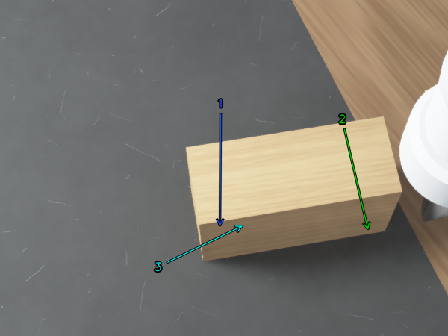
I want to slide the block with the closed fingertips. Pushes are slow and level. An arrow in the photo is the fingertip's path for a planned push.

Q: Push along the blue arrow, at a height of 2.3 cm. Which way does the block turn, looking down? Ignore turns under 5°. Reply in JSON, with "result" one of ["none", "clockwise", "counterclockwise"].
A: {"result": "counterclockwise"}

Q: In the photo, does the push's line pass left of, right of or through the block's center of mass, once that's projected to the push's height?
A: Left of it

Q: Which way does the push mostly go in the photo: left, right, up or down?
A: down

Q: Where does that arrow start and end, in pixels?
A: From [220, 113] to [219, 225]
